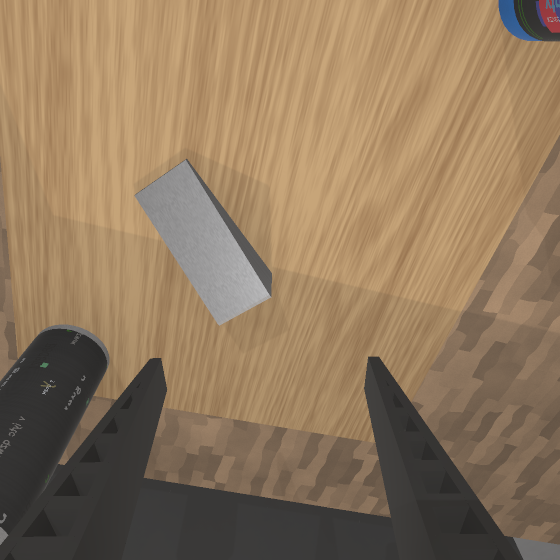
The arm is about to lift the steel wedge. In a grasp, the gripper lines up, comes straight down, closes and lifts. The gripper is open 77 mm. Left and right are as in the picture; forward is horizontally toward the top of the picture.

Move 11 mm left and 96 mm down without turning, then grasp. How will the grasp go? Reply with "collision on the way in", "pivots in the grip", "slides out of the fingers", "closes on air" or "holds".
slides out of the fingers
